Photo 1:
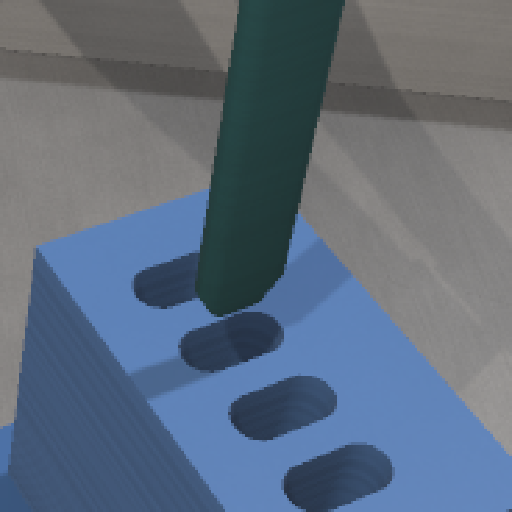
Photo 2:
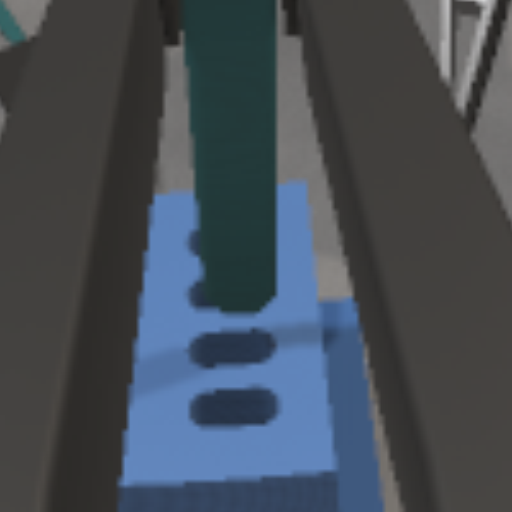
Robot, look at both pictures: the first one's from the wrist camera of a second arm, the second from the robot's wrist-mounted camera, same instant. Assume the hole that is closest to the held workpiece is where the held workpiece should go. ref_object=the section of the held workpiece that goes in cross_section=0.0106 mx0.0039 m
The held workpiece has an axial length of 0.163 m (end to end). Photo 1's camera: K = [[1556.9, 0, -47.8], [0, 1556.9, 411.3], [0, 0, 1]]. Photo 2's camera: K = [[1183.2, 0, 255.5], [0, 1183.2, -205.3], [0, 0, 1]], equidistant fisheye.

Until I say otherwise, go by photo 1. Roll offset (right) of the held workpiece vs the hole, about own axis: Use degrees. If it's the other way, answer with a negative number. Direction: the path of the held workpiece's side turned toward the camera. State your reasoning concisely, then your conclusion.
Across its bottom, its midline runs from (210, 312) to (259, 293)
Matched to the hole, that would run from (210, 313) to (258, 292)
So it's rolled about 2° left
Answer: -2
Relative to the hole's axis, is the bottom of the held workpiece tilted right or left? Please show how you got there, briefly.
Bottom at (234, 302)
30 mm back along its center line: (274, 97)
If it were straight, that would be at (293, 90)
The difference has a component of 16.7 px left
At about 10.67 px/mm, that's 16.7 / 10.67 = 1.6 mm
Its top leans asin(1.6 / 30) = 3° that way, so its bottom points right
Answer: Right
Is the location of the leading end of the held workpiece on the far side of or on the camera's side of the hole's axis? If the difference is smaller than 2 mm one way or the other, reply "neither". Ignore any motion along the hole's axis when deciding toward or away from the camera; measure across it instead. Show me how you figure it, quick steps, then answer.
Photo 1: bottom at (234, 302), hole at (231, 341)
Photo 2: bottom at (241, 307), hole at (231, 348)
Let g be the gap along the axis, d the offset away from photo 1's camera, and s the offset to the right in photo 1
s ≈ -0.8 mm
In photo 1 it looks 4.1 mm out along the axis: 0.68 g + 0.74 d = 4.1
In photo 2 it looks 5.7 mm out along the axis: 0.55 g - 0.52 d + 0.65 s = 5.7
Solving: g = 8.9 mm, d = -2.6 mm
Answer: Camera's side
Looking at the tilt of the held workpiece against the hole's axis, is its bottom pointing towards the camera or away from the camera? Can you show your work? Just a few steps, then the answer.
If it were straight, the held workpiece would be seen about 44° from end-on
It's seen about 41° from end-on
Its top leans 44 - 41 = 3° towards the camera, so its bottom points away from the camera
Answer: Away
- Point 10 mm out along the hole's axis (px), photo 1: (248, 282)
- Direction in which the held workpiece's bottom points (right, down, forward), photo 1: [0.02, 0.59, 0.81]
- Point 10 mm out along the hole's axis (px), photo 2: (224, 311)
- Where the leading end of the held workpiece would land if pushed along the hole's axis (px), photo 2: (246, 340)
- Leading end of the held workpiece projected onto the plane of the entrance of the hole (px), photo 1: (220, 354)
